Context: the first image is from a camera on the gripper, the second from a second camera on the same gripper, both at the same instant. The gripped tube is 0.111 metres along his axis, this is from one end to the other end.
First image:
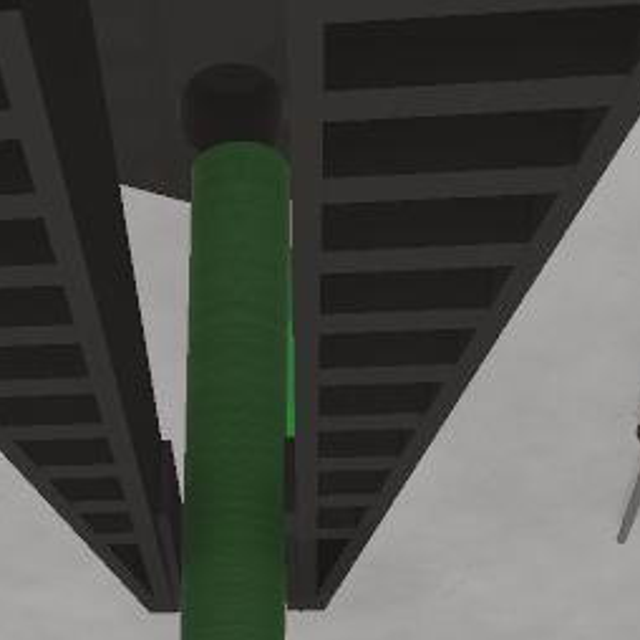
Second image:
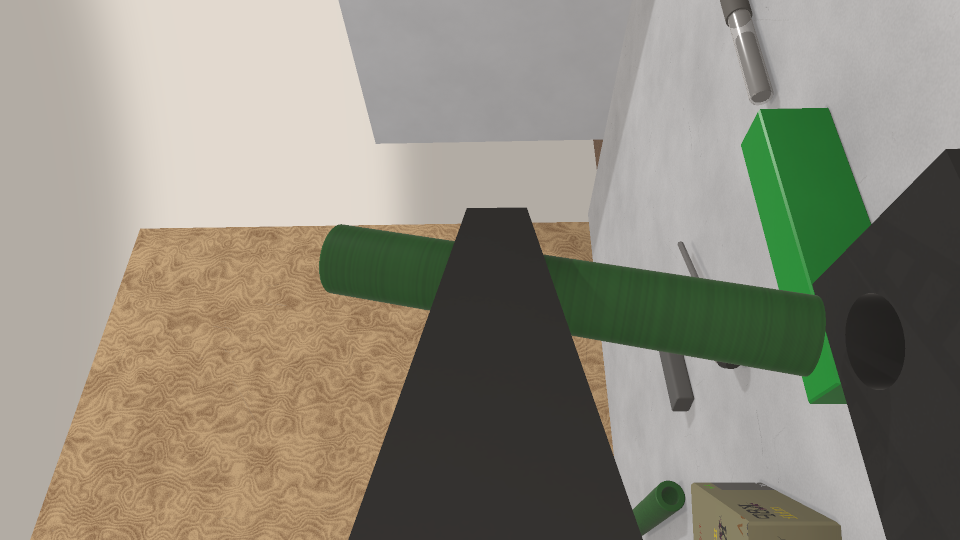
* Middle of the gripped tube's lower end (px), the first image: (240, 173)
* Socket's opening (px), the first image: (231, 113)
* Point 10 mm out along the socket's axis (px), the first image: (230, 154)
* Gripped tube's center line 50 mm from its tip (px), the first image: (235, 441)
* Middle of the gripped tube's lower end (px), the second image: (809, 335)
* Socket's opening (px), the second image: (872, 341)
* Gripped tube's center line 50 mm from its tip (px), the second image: (575, 297)
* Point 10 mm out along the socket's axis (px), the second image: (823, 341)
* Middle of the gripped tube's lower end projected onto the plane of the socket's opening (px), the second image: (862, 335)
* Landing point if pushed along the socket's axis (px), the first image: (241, 129)

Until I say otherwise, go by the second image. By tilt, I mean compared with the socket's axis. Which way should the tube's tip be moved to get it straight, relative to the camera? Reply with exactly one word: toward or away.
away

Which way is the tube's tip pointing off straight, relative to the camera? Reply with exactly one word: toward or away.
toward

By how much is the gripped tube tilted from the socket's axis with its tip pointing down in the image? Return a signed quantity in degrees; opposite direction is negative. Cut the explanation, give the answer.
11

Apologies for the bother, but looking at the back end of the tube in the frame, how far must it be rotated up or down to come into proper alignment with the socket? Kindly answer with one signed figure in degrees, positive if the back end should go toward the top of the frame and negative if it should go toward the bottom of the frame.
-11°

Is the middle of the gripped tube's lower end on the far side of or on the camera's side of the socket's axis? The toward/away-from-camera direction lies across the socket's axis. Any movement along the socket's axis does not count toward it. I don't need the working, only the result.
Far side

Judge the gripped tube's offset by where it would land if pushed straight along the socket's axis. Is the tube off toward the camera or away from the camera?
away from the camera

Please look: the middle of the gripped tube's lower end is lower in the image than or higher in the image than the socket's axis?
Higher

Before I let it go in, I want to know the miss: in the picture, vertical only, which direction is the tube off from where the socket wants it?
Up

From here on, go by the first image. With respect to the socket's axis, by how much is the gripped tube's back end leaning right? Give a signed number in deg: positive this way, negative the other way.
0

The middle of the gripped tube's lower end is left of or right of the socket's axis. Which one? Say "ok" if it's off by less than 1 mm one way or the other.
Right
